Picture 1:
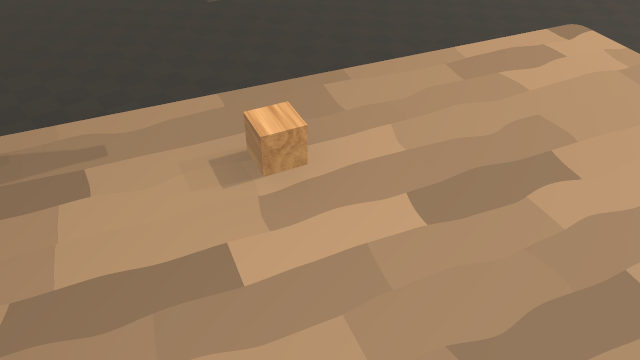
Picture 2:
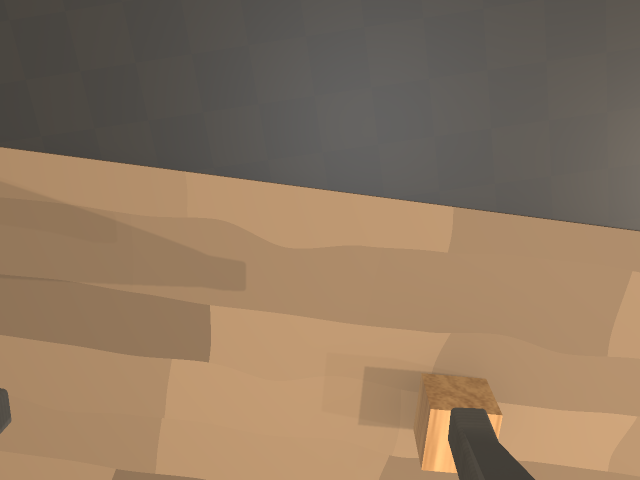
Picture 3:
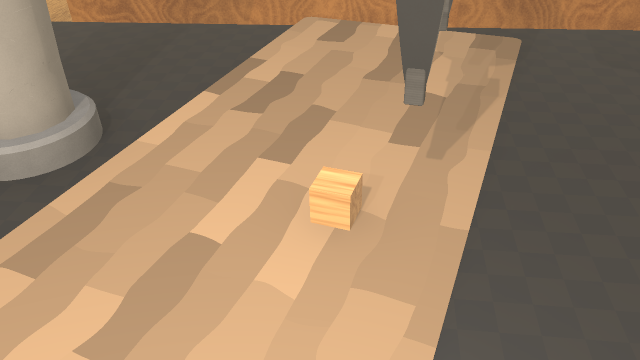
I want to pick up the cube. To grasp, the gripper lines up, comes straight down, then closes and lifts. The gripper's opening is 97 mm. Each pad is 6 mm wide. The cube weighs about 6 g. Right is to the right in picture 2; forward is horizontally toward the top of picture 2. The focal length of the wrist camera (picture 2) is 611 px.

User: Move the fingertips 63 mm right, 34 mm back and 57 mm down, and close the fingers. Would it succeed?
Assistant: Yes.
